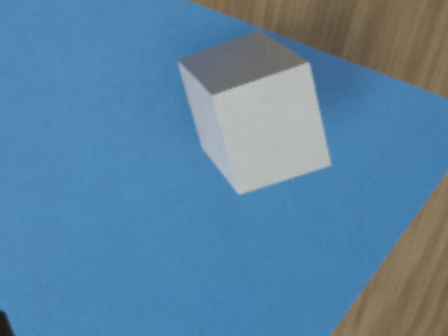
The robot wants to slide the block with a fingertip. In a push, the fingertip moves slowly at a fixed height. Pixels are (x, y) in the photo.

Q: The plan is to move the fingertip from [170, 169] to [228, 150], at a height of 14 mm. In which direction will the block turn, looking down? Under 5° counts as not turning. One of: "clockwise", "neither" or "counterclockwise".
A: counterclockwise
